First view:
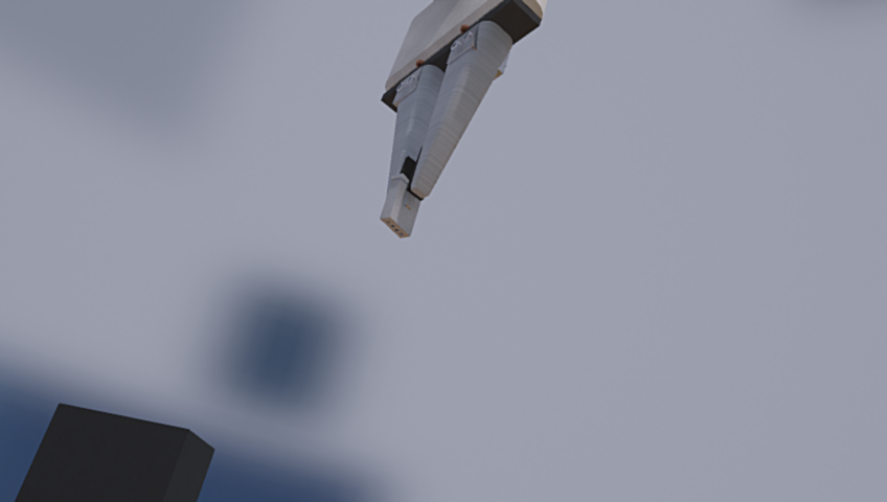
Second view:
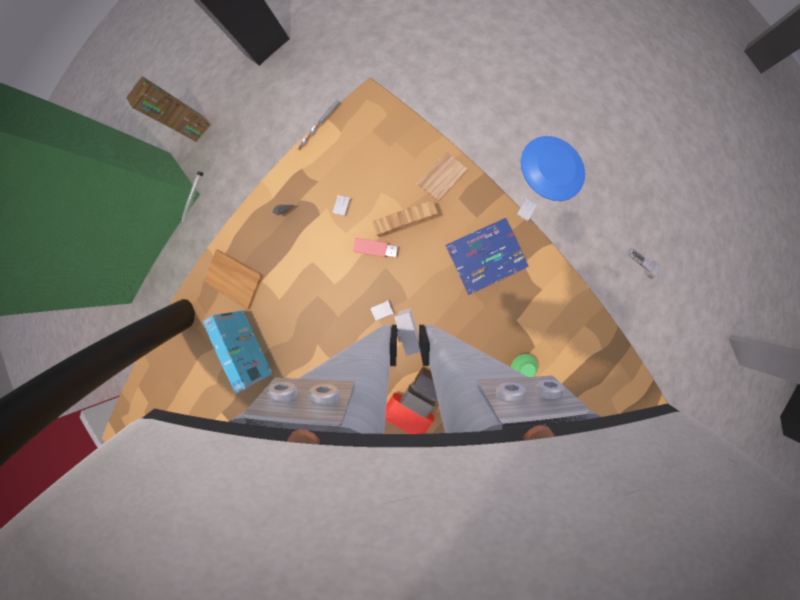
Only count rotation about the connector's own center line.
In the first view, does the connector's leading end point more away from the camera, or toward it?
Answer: Toward
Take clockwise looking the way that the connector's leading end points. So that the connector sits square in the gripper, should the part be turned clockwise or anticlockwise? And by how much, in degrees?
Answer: 16.6 degrees clockwise
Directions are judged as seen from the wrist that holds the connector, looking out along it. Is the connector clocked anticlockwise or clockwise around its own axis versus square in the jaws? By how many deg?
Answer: 16.6 degrees anticlockwise
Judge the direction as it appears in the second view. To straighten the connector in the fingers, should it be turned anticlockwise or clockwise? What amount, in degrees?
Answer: 16.6 degrees clockwise
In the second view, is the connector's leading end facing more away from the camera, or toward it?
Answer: Away
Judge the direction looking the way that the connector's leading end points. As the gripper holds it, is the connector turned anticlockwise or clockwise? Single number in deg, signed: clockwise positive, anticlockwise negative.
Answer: -16.6
